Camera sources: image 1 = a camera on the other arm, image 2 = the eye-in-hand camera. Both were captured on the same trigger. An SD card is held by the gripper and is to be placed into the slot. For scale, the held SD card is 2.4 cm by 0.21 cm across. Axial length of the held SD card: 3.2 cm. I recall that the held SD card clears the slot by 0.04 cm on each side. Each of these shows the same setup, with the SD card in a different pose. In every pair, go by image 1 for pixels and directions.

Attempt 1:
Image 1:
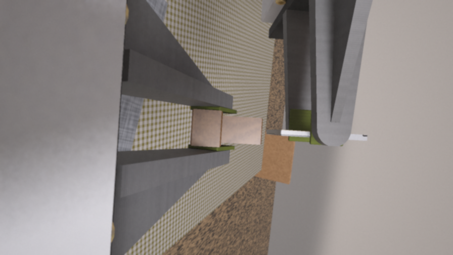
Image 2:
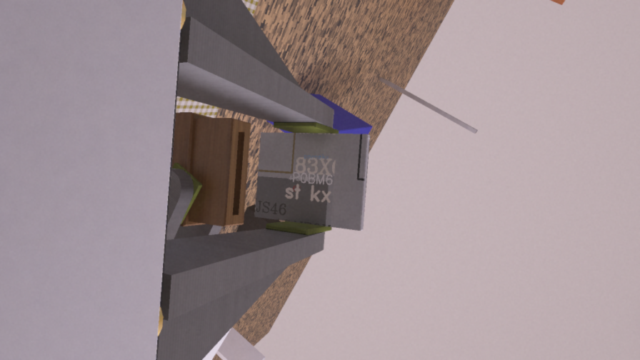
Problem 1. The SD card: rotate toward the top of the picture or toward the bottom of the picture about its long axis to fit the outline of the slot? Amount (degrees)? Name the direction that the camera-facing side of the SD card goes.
0°
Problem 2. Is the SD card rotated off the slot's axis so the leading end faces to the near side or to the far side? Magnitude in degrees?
0°
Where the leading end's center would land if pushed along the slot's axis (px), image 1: [254, 131]
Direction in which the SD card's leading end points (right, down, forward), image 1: [-1.00, -0.06, -0.07]

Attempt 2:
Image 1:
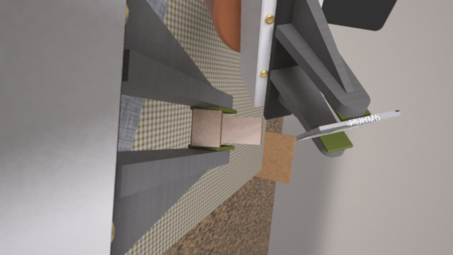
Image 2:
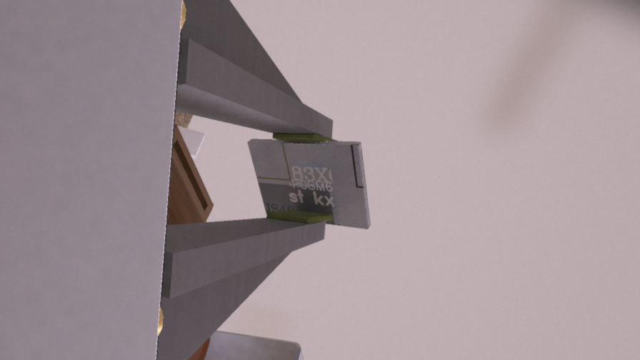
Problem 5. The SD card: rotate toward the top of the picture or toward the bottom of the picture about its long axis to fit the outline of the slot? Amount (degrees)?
10° down
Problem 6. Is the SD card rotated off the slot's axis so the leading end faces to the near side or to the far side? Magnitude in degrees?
4° to the near side
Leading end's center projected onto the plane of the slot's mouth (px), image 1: [255, 131]
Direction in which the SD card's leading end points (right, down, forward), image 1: [-0.97, 0.19, -0.13]

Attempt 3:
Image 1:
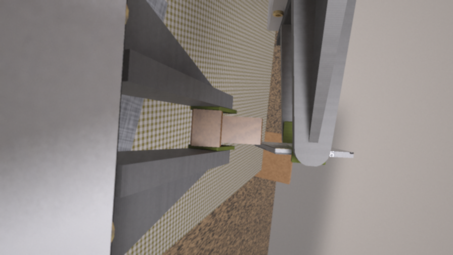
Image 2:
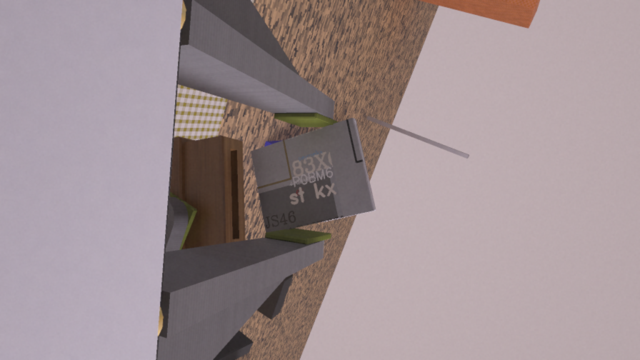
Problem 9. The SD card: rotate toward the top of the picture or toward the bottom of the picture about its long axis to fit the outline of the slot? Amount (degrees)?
3° up
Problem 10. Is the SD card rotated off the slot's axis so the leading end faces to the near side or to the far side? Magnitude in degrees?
8° to the near side
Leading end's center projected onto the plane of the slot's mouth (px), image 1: [253, 146]
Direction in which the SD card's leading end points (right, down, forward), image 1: [-0.97, -0.07, -0.21]

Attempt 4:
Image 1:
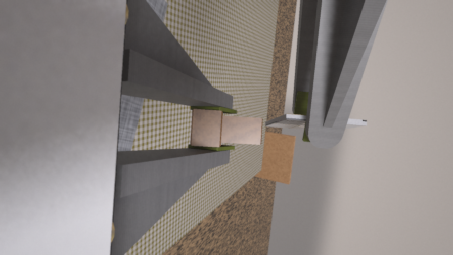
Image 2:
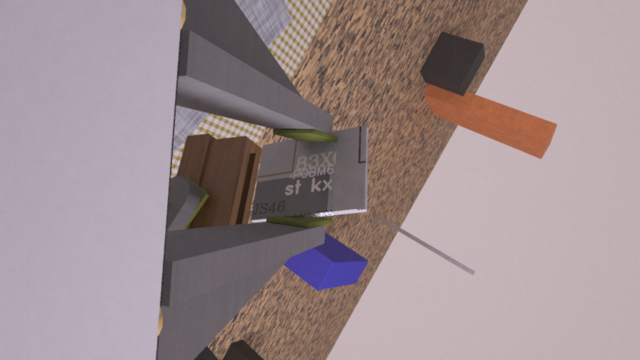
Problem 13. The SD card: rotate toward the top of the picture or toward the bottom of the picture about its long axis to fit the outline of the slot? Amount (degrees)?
6° down
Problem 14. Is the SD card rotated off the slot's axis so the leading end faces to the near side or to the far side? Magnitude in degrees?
6° to the near side
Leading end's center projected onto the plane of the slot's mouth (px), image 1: [255, 119]
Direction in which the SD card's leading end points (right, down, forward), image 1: [-0.98, -0.07, -0.17]

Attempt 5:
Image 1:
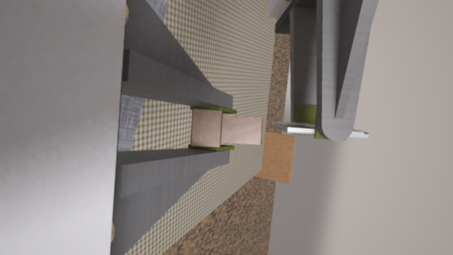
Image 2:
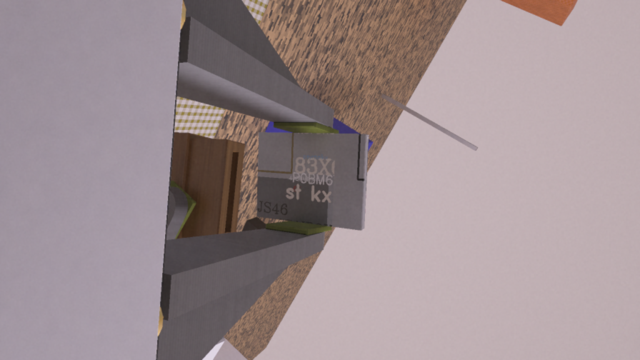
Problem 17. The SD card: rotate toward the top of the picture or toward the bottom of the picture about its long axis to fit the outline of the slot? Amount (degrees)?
7° up
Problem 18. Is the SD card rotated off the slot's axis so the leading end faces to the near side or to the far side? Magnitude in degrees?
0°
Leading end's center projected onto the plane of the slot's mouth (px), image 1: [252, 124]
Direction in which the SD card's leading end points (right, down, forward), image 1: [-1.00, -0.07, -0.07]
